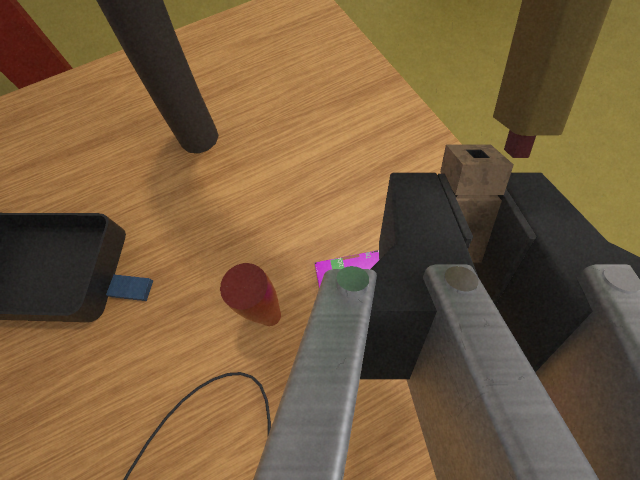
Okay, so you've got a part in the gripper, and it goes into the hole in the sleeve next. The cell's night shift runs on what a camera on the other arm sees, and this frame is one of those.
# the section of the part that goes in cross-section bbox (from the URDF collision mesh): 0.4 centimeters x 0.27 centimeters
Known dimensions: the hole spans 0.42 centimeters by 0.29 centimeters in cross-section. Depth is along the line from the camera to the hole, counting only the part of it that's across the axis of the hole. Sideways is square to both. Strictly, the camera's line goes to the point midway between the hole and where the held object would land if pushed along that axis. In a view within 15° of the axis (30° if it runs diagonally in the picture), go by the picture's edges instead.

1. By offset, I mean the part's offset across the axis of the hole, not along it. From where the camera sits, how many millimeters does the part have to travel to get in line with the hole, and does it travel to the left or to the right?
6.3 mm, to the left

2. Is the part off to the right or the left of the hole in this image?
The right

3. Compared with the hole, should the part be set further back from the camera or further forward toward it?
Further back

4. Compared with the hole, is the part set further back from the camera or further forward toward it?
Further forward
